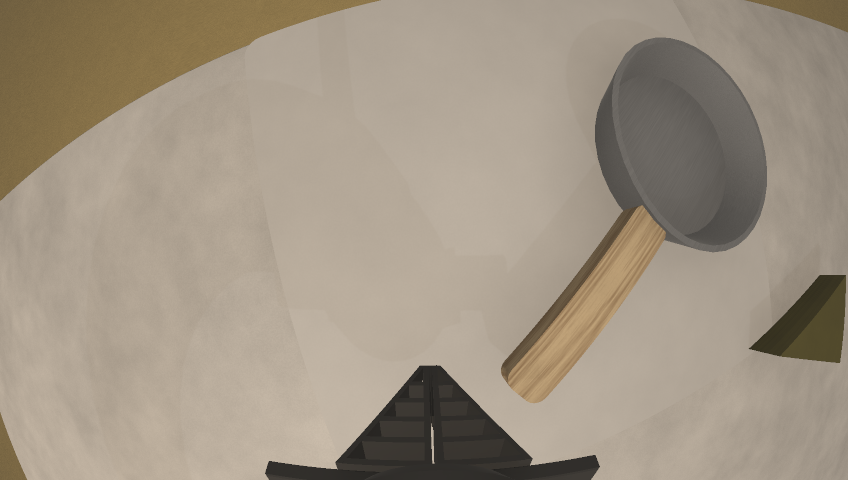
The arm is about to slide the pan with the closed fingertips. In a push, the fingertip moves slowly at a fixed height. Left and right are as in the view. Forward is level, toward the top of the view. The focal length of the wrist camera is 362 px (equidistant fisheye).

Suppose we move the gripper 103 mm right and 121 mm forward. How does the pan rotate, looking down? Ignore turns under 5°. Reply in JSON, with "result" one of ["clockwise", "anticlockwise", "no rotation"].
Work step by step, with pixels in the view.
The push goes from (429, 371) to (627, 117).
In the view, it goes mostly up.
The center of mass is at (674, 158). Projected to the push's height, it's at (683, 154).
The push's line passes left of the center of mass.
Pushing up, left of the center of mass, turns it clockwise.
Answer: {"result": "clockwise"}

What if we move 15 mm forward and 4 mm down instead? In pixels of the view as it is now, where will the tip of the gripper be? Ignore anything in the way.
(429, 337)

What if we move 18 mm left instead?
(389, 370)
